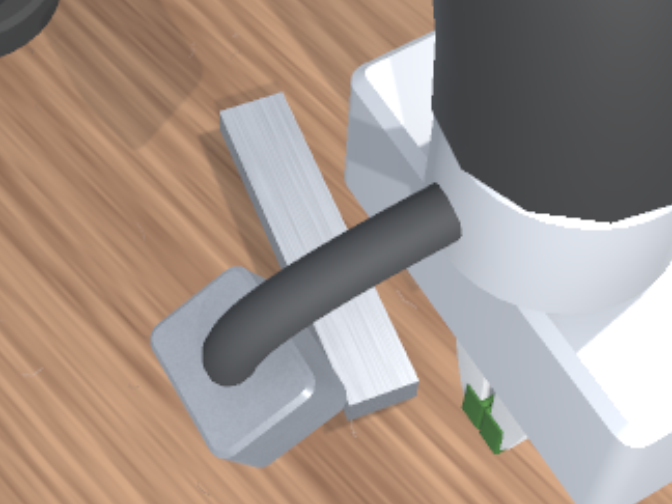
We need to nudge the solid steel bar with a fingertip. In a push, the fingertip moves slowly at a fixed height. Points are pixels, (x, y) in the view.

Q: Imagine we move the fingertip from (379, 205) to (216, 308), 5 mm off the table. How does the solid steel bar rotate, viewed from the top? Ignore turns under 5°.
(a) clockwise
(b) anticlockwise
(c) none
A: b
